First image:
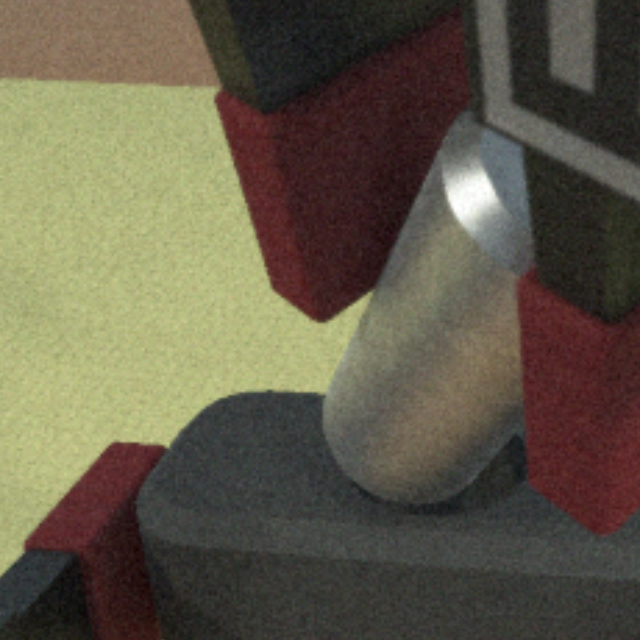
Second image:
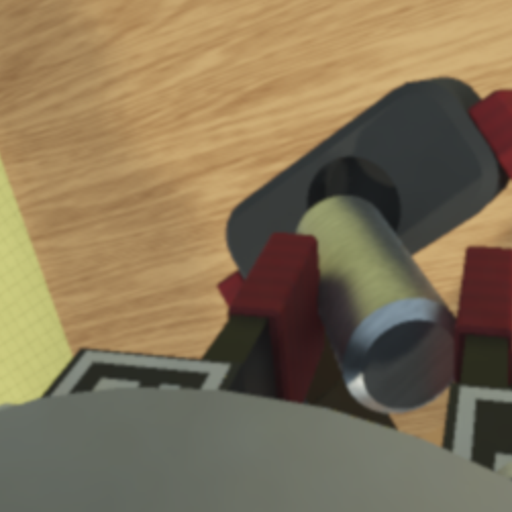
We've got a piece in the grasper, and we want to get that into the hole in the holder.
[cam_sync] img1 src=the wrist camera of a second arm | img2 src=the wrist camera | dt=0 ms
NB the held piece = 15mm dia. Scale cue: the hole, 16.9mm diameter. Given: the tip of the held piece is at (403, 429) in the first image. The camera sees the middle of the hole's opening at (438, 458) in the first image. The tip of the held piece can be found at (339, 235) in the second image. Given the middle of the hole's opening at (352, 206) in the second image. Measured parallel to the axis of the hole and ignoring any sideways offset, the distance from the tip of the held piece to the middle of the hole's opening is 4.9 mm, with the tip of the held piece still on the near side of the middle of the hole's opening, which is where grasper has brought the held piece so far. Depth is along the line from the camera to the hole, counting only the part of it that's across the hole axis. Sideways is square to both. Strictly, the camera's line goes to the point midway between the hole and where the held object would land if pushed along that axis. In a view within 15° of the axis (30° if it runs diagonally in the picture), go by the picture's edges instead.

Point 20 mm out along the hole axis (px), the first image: (432, 258)
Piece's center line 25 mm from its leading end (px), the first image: (499, 283)
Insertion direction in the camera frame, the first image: [0.01, 0.88, 0.47]
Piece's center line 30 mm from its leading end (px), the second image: (391, 330)
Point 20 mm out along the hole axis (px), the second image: (298, 235)
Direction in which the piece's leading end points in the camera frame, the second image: [-0.28, -0.25, 0.92]
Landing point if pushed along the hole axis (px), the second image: (350, 228)
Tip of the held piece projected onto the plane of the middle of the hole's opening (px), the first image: (405, 475)

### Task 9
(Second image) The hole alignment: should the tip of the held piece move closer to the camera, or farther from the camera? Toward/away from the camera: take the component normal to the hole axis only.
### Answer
Closer

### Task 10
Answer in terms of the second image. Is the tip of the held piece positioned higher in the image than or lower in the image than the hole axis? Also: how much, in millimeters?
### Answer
Lower, 3.0 mm

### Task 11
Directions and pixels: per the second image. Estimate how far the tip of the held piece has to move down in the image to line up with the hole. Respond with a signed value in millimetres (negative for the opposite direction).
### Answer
-3.0

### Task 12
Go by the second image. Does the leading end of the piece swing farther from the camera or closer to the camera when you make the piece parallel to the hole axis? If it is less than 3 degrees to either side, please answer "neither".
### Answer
Closer

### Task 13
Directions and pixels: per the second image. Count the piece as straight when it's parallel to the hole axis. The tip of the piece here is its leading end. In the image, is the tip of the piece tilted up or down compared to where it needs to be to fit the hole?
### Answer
up

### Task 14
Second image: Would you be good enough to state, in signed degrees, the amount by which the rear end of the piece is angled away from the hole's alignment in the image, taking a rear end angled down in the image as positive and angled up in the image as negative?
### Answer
+26°

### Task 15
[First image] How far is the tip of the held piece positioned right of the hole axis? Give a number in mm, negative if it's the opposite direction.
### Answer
-3.0
